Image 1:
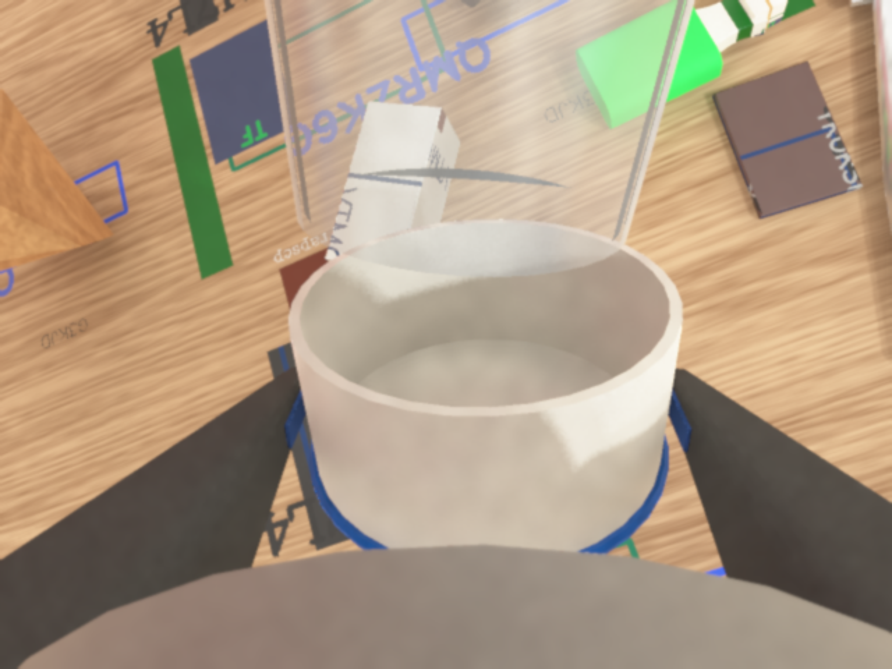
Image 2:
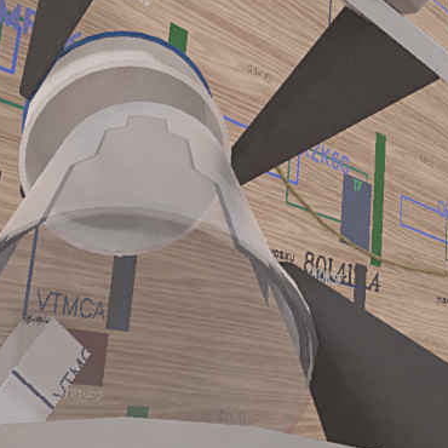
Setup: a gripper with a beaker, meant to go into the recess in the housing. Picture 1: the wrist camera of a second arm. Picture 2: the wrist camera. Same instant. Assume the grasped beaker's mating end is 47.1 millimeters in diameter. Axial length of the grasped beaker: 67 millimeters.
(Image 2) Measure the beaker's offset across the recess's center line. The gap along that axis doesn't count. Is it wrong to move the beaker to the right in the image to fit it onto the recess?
Yes

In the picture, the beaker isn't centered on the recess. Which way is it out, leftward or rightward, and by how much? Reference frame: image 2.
Rightward, 3.0 mm

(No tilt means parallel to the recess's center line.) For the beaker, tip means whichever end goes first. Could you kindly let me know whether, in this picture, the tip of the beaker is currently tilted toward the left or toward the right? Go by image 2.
The tip is tilted toward the right.

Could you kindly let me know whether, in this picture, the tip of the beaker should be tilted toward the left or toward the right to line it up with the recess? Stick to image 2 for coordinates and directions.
The tip should be tilted toward the left.
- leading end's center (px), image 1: (462, 213)
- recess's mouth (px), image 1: (481, 294)
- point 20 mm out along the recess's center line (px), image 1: (478, 171)
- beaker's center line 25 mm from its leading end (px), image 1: (474, 24)
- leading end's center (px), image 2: (139, 187)
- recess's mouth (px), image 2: (124, 166)
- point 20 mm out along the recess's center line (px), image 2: (130, 198)
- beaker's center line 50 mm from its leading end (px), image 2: (129, 304)
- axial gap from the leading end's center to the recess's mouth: 14.4 mm
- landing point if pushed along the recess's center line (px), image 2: (135, 165)
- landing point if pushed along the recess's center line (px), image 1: (466, 300)

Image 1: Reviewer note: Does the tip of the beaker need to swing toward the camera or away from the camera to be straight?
The tip needs to swing 5° away from the camera.
